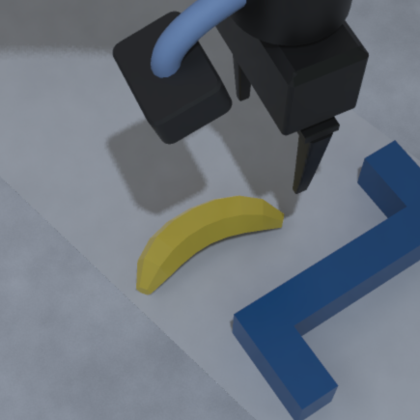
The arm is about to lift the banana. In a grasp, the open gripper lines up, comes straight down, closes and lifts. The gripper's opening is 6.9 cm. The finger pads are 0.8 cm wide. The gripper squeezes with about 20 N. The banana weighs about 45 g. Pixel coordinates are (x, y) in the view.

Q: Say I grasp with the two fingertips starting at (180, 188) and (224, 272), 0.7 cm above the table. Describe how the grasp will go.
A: It's held firmly, and lifts cleanly.
